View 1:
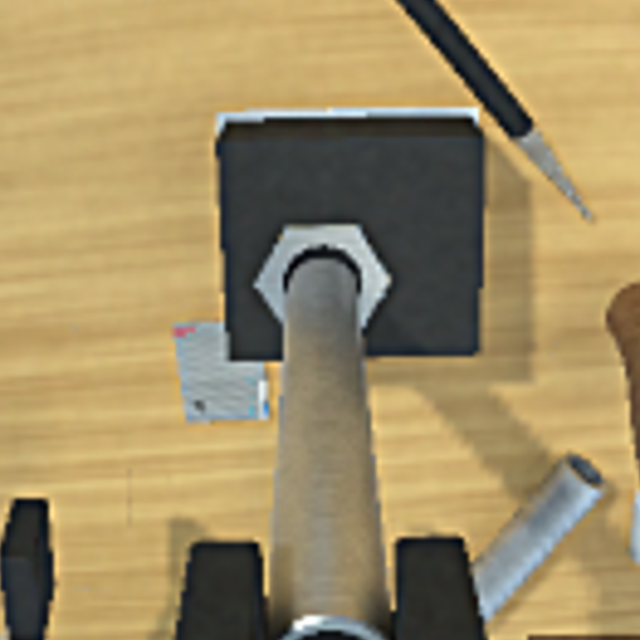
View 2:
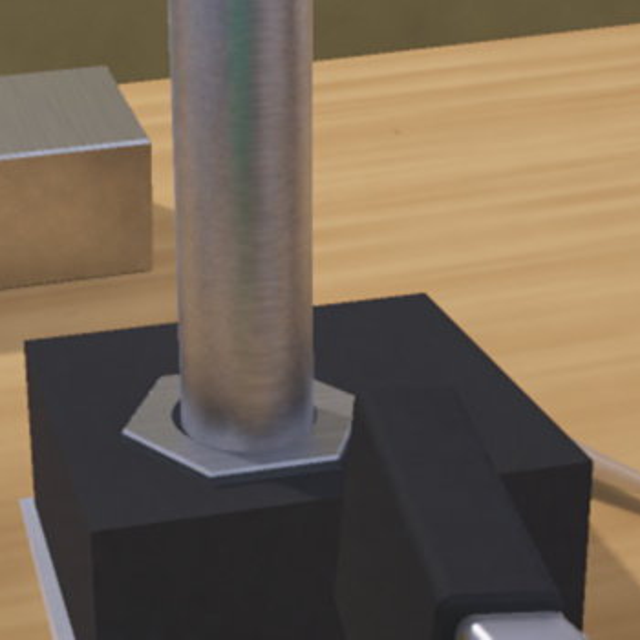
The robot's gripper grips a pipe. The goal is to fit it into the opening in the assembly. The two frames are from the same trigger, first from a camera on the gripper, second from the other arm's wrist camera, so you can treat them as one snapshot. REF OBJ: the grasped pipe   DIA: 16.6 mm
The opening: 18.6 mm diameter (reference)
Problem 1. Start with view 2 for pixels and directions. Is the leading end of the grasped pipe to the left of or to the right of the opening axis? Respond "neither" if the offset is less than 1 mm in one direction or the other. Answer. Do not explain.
neither
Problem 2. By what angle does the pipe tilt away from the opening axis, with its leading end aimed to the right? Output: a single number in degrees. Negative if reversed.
0.0
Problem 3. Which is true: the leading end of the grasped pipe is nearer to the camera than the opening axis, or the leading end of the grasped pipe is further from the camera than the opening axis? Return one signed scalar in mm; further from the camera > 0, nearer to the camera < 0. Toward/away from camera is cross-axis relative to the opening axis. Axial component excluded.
-2.1
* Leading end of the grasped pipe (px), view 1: (322, 291)
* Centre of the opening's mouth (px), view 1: (323, 283)
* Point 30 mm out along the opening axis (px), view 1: (323, 330)
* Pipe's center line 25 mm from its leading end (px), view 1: (323, 331)
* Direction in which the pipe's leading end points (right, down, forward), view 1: [-0.08, -0.43, 0.90]
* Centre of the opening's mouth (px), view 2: (244, 413)
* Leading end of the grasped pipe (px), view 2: (247, 420)
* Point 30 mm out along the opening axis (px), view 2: (240, 191)
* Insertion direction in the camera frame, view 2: [0.04, 0.94, 0.33]
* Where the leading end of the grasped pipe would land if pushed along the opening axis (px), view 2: (247, 421)
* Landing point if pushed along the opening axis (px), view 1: (322, 291)
